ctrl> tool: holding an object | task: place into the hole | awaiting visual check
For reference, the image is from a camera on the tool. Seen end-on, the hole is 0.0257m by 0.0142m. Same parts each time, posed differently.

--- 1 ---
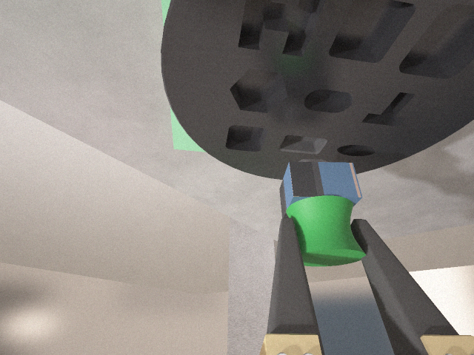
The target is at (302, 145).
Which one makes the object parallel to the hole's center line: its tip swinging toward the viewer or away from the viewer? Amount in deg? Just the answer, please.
0°
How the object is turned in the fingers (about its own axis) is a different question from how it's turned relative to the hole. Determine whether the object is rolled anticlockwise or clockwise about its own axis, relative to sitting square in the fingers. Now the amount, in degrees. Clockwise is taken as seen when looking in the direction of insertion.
0°
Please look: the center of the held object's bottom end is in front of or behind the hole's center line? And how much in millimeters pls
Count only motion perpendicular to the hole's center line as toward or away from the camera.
5.1 mm in front
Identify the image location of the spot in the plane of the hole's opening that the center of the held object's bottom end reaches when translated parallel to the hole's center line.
(306, 139)
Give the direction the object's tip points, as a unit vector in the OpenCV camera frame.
[0.00, -0.86, 0.52]

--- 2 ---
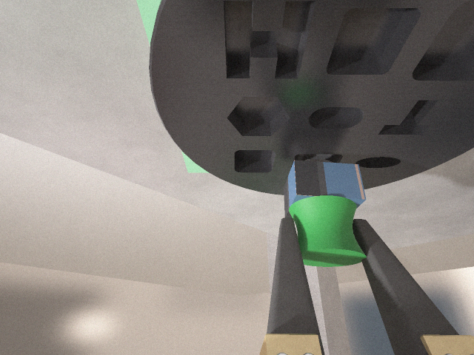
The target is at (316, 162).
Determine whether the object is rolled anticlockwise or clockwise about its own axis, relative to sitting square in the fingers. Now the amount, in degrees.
0°
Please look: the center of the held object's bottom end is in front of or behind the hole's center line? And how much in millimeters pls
2.1 mm in front
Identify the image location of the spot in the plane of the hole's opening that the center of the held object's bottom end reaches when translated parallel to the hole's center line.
(315, 160)
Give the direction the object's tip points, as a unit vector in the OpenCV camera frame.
[0.06, -0.85, 0.52]

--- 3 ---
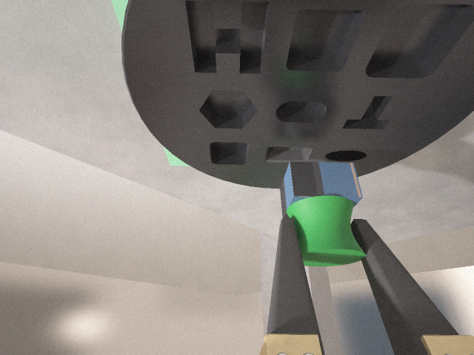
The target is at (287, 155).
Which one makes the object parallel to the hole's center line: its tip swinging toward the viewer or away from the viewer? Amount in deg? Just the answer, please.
0°
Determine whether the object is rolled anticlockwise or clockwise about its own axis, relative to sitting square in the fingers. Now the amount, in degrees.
0°
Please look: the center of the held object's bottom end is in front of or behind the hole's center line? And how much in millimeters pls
3.5 mm in front
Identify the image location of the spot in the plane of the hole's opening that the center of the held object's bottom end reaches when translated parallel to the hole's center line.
(308, 148)
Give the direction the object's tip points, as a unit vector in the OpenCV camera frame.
[0.01, -0.86, 0.52]

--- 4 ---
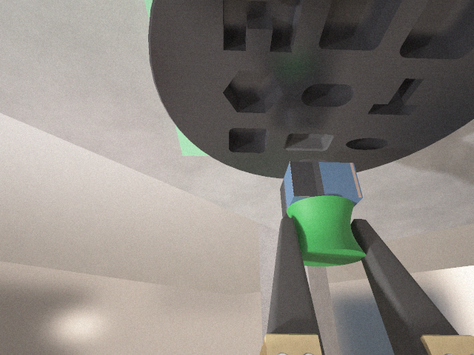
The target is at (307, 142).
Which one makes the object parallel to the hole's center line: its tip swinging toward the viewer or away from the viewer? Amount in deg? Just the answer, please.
0°
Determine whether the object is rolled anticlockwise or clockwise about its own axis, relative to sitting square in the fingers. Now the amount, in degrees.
0°
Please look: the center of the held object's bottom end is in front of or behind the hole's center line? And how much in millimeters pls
0.0 mm
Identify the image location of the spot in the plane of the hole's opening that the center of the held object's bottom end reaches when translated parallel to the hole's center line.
(307, 142)
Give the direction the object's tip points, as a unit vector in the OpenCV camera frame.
[0.01, -0.86, 0.52]
